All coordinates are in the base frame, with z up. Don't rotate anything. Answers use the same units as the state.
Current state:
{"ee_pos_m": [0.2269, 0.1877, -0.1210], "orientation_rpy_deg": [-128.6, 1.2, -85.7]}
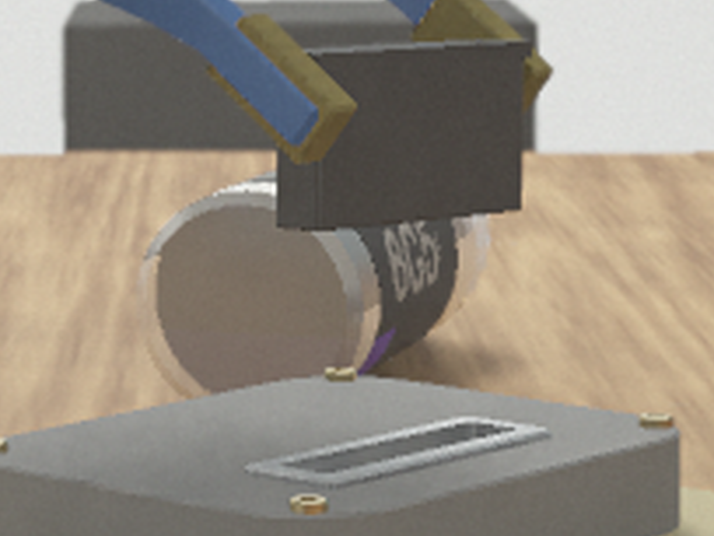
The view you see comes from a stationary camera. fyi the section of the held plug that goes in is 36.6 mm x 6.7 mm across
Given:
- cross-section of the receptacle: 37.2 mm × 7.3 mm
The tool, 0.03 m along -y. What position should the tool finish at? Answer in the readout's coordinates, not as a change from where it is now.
[0.2269, 0.1577, -0.1210]
